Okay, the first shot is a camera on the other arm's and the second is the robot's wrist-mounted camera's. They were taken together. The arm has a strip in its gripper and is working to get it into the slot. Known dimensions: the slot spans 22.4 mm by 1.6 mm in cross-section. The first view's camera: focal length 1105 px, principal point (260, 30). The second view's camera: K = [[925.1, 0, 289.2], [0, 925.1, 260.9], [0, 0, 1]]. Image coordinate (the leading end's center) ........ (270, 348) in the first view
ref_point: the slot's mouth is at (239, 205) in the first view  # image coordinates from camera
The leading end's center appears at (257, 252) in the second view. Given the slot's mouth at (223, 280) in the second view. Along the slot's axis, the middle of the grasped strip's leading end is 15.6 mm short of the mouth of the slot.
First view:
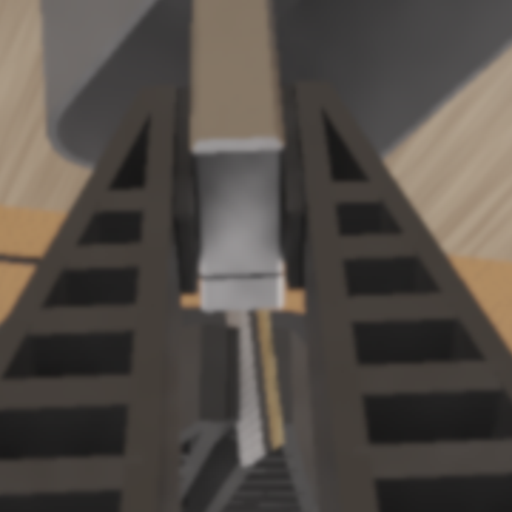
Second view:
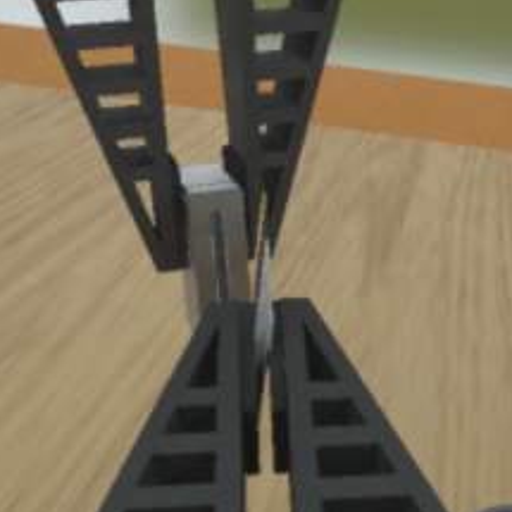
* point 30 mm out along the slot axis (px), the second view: (260, 345)
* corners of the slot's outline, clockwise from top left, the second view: (211, 213), (221, 211), (234, 345), (224, 346)
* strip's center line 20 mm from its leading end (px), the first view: (241, 378)
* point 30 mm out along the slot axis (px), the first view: (244, 361)
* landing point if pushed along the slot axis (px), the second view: (238, 227)
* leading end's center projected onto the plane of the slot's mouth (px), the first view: (270, 261)
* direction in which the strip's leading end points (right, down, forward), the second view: [-0.05, -0.65, 0.76]
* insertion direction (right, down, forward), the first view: [-0.01, -0.79, -0.62]

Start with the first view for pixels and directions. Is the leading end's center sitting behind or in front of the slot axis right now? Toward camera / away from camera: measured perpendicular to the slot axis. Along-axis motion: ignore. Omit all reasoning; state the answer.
in front

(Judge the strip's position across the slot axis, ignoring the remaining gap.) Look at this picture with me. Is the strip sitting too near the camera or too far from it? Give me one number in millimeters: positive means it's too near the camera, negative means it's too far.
+8 mm
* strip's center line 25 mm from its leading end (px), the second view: (263, 384)

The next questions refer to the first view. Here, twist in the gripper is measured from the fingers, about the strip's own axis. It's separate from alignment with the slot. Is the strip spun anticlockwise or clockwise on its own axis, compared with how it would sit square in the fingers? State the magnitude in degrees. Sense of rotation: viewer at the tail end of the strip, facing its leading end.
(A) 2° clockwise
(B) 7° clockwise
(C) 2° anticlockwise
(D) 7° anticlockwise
B

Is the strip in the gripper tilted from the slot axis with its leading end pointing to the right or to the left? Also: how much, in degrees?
right, 11°

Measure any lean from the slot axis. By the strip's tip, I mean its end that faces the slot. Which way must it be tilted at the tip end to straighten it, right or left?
left

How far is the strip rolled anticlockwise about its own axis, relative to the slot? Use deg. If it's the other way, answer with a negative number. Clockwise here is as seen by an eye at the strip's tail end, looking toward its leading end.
-7

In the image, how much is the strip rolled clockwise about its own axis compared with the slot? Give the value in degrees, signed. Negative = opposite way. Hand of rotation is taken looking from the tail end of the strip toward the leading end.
7

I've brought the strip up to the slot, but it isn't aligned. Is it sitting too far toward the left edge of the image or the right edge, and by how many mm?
The right edge, 3 mm

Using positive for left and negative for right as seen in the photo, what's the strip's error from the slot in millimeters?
-3 mm

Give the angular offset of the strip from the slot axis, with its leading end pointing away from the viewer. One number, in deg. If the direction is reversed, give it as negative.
-25

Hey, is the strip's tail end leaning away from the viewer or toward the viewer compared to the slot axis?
away

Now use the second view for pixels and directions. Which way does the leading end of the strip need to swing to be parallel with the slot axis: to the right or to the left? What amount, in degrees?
left, 9°
